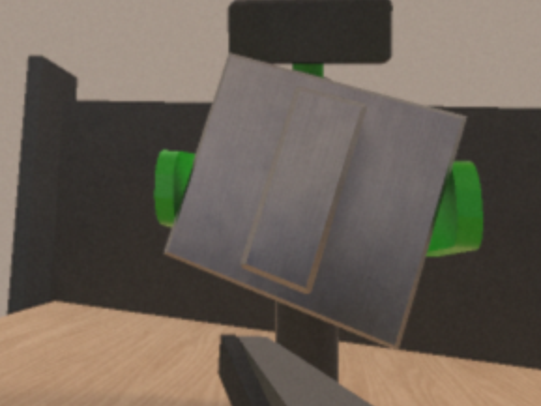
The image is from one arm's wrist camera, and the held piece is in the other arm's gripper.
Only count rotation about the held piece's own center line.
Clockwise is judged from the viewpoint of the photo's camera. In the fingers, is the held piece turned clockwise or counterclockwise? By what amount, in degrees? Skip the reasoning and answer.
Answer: Clockwise, 17°
